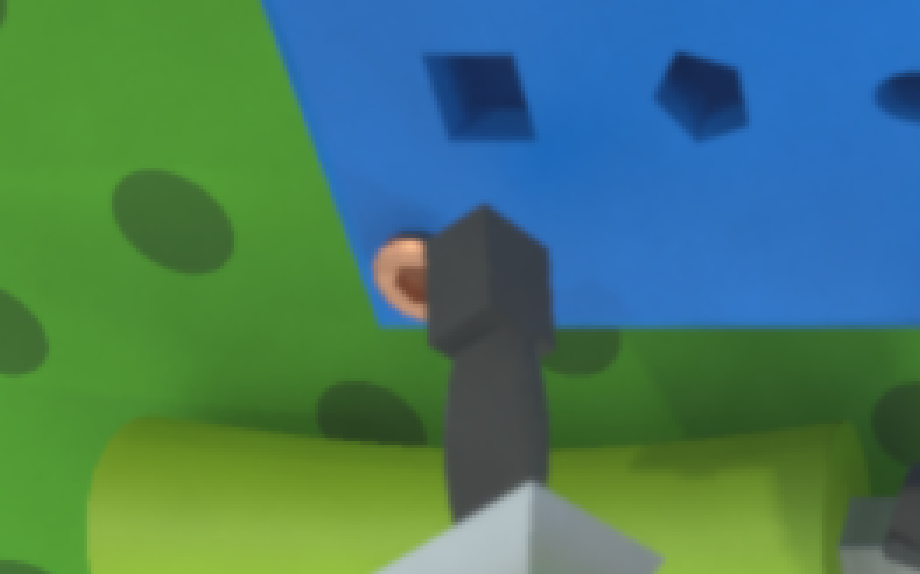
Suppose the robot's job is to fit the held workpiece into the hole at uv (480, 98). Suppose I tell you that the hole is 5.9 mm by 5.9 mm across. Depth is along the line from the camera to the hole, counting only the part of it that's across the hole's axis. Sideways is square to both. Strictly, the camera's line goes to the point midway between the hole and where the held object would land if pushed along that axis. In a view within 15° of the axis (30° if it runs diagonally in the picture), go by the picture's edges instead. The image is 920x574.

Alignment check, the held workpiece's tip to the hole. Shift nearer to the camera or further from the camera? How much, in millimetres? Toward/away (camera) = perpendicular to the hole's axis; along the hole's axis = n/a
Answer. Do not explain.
5.7 mm nearer
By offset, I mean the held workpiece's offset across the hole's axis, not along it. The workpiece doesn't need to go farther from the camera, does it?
No, it doesn't.
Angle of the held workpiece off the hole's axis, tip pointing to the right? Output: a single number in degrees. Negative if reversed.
-21
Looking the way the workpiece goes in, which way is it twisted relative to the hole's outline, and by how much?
Counterclockwise, 30°
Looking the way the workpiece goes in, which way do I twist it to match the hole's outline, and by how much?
Clockwise, 30°
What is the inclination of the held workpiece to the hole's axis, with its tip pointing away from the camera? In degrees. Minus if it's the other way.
-6
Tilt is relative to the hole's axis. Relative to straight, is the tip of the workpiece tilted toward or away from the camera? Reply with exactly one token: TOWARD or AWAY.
TOWARD
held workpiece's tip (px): (486, 243)
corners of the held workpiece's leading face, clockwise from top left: (423, 240), (484, 200), (549, 246), (489, 284)
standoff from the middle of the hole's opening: 5.7 mm
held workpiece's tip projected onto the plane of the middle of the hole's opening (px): (510, 200)
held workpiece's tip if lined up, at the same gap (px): (455, 139)
